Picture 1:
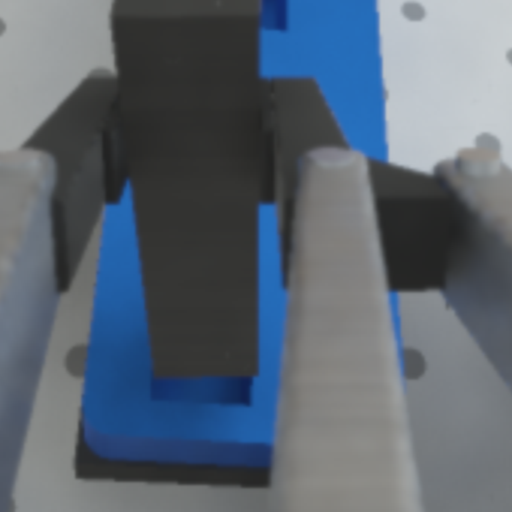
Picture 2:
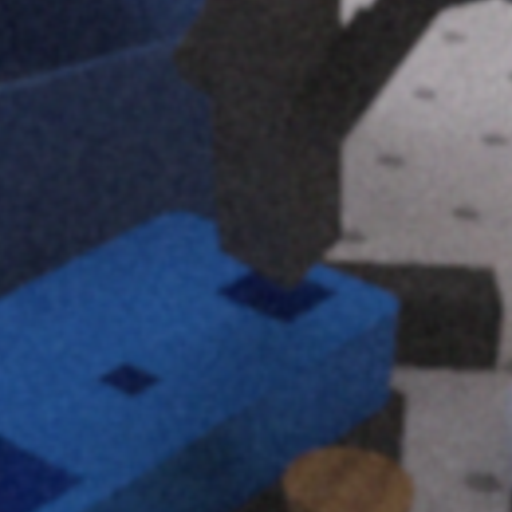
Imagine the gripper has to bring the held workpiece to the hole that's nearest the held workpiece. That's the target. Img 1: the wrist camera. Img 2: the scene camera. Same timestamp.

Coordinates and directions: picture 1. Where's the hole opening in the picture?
[203, 352]

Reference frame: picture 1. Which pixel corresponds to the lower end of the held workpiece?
[207, 334]

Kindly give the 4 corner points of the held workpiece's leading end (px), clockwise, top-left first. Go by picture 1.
[161, 294], [257, 294], [258, 377], [153, 377]

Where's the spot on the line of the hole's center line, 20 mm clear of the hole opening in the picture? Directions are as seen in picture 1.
[214, 318]

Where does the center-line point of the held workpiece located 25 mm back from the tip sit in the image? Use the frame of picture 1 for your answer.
[202, 240]

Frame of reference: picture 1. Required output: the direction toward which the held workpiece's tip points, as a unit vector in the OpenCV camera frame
[0.00, 0.77, 0.64]

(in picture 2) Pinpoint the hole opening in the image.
[276, 292]

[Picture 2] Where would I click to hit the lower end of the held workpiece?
[280, 245]

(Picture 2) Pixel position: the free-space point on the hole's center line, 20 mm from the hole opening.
[281, 205]

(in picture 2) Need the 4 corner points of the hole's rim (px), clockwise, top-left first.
[211, 292], [266, 261], [340, 291], [286, 324]

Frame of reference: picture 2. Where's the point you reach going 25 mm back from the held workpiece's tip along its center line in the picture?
[278, 159]

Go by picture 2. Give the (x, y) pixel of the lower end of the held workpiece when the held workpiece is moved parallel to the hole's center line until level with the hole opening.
[277, 292]

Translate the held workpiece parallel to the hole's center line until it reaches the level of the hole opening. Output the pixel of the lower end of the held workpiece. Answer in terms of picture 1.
[202, 352]

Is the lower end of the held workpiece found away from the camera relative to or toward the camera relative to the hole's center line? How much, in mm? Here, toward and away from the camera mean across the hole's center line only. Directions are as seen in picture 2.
0.2 mm toward

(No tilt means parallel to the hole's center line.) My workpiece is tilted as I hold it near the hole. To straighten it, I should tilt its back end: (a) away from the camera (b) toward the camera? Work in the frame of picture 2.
a

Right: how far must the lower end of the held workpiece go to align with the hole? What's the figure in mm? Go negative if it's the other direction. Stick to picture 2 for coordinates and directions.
-0.3
